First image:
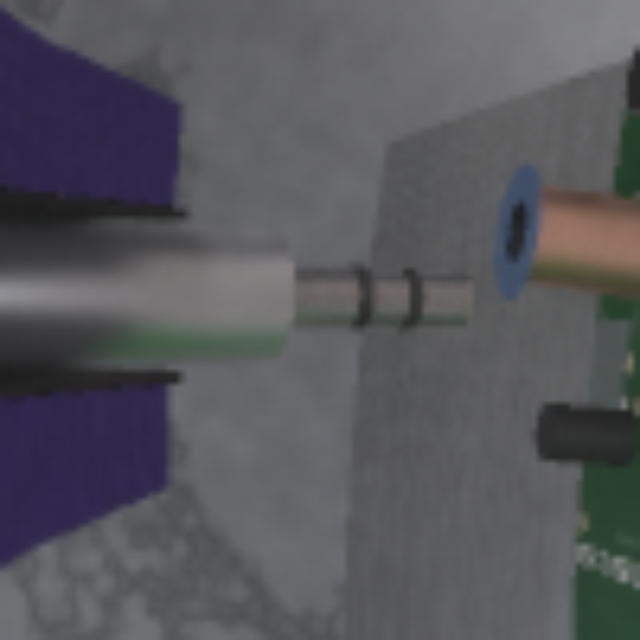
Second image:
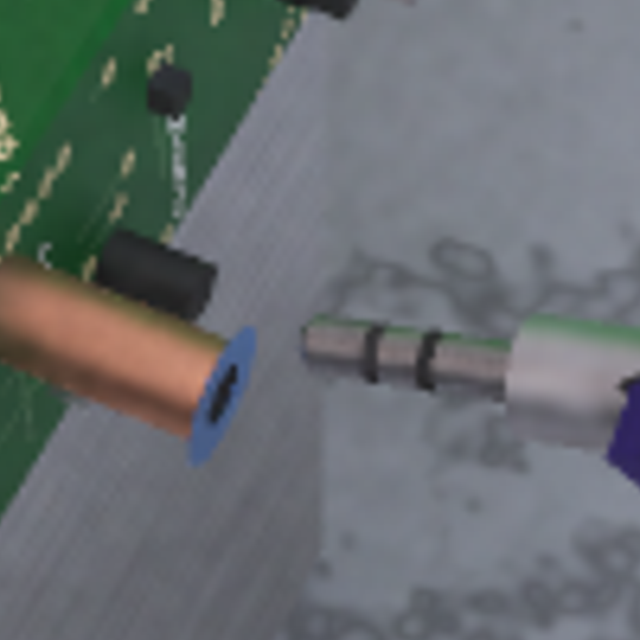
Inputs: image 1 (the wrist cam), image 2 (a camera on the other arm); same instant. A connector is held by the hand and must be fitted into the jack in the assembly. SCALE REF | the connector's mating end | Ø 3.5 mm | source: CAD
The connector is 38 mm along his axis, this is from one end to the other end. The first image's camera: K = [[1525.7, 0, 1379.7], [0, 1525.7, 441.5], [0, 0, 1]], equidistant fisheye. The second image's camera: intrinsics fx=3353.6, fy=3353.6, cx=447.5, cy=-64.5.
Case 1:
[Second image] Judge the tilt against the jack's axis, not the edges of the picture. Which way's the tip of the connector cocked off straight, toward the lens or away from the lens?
Away

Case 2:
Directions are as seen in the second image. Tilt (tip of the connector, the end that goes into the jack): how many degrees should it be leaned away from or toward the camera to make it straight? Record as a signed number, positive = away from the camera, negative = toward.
-12°

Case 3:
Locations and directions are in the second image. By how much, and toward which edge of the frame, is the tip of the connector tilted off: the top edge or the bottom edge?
12° toward the bottom edge

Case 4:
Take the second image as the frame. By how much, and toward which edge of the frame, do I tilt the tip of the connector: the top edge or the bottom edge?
12° toward the top edge

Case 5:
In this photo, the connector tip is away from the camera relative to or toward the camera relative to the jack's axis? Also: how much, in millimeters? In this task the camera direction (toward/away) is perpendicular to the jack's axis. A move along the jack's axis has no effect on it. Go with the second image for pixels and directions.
away, 1 mm

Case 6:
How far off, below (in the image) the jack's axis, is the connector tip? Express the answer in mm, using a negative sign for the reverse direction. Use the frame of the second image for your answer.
-5

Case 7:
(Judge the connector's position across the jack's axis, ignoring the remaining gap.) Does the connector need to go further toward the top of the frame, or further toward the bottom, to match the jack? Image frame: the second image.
Further toward the bottom
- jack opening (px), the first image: [517, 231]
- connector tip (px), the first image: [465, 300]
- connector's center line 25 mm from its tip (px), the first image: [92, 294]
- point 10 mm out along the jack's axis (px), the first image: [369, 210]
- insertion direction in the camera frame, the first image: [0.62, 0.06, 0.78]
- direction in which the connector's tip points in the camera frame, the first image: [0.38, -0.05, 0.92]
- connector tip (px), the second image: [308, 342]
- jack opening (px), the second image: [222, 395]
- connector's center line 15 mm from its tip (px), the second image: [546, 378]
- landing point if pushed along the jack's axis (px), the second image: [257, 321]
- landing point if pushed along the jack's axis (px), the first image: [515, 305]

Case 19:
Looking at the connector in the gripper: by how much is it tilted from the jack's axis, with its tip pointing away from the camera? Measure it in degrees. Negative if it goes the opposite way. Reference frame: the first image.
+16

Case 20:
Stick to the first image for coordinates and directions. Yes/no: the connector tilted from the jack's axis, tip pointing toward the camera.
no
